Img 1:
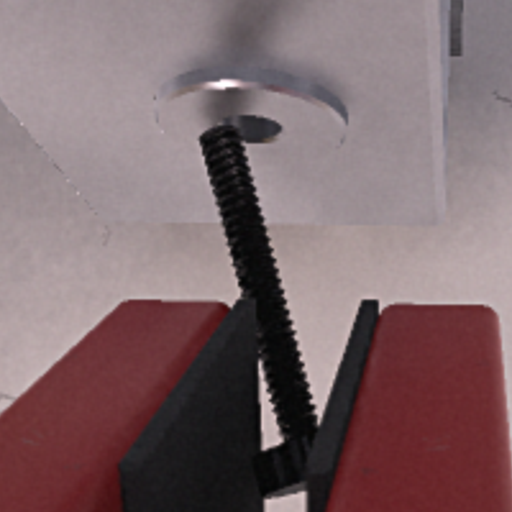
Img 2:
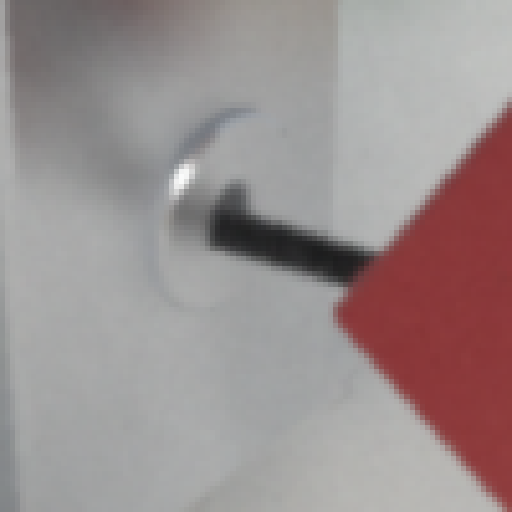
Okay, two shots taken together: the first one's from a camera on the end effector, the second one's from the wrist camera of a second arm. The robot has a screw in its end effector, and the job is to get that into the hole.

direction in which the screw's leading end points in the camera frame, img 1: [-0.28, -0.95, 0.14]
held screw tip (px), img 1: [219, 133]
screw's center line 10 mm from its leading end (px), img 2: [330, 260]
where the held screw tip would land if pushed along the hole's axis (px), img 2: [208, 223]

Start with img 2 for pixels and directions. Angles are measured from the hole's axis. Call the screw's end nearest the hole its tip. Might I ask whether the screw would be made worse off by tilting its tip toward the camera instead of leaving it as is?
Yes

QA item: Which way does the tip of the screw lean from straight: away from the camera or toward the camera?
The tip leans 16° toward the camera.

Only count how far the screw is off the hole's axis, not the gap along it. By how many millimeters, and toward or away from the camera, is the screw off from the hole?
2.6 mm toward the camera.

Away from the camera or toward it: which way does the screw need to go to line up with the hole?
away
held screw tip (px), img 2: [215, 226]
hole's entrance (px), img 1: [251, 129]
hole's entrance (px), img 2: [231, 215]
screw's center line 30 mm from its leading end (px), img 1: [304, 447]

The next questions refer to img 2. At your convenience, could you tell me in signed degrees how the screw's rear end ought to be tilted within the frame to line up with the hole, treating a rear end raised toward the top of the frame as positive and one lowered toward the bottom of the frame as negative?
-7°

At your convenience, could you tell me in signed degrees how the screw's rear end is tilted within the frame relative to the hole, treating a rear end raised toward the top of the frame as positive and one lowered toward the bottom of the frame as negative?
+7°
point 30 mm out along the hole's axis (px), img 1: [232, 451]
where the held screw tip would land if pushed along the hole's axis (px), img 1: [219, 126]
